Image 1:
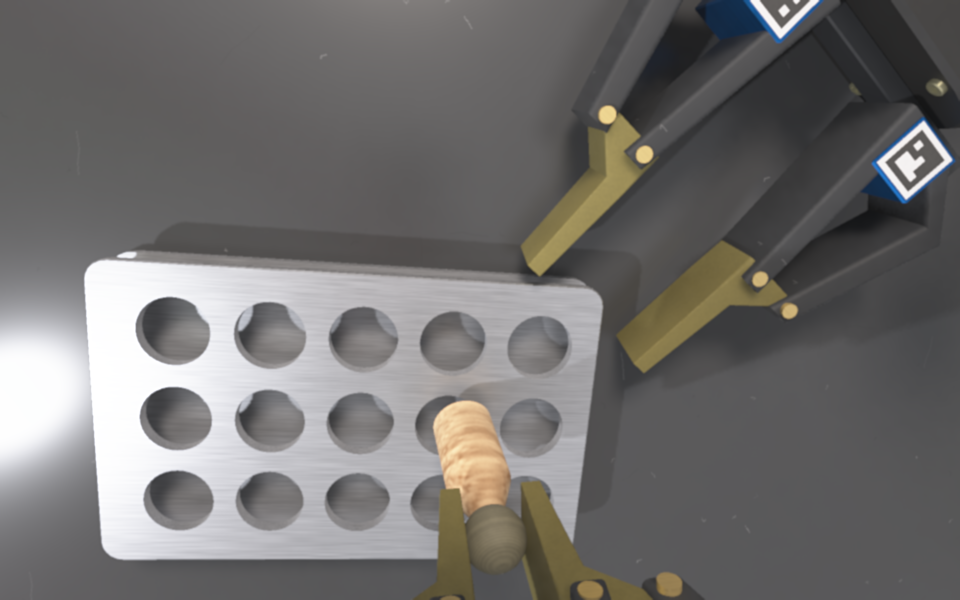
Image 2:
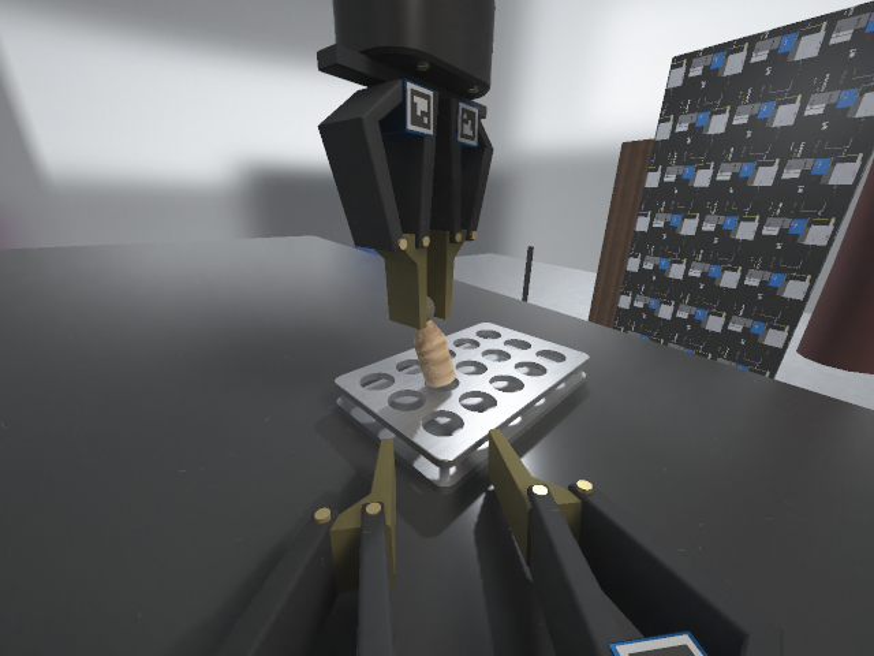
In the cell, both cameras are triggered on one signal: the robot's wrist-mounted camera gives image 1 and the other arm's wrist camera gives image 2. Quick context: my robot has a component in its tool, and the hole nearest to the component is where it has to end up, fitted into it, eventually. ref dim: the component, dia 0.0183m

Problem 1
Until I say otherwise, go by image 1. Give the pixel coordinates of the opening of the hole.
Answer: (447, 426)
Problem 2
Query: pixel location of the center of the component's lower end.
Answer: (462, 423)
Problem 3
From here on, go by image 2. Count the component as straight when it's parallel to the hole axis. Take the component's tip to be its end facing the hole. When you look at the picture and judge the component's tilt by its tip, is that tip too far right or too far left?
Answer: The tip is too far right.
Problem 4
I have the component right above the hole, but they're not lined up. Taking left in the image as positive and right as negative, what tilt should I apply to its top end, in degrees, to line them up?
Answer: -17°
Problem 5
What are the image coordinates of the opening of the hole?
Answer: (442, 382)
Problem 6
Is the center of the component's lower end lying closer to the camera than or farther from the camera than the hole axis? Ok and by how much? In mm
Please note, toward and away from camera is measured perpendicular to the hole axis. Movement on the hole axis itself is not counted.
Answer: Closer, 5.2 mm
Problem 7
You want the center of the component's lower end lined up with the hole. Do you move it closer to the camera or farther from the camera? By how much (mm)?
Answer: Farther, 5.2 mm
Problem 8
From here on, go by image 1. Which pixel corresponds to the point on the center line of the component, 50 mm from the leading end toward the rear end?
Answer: (500, 558)
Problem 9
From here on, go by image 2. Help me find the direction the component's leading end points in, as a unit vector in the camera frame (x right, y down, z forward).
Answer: [0.27, 0.93, 0.25]
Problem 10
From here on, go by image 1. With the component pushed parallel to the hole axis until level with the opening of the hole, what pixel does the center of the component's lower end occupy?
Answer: (461, 417)
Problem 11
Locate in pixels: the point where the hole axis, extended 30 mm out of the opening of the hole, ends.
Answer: (453, 472)
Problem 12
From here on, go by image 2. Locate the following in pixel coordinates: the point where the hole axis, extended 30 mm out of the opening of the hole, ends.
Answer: (443, 336)
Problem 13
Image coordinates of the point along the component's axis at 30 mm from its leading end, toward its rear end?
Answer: (427, 332)
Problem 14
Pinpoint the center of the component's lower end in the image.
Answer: (441, 380)
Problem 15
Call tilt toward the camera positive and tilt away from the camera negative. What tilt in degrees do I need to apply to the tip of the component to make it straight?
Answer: -5°
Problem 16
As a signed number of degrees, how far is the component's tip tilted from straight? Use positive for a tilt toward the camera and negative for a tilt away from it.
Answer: +5°
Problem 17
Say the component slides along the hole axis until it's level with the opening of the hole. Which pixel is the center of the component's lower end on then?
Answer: (440, 386)
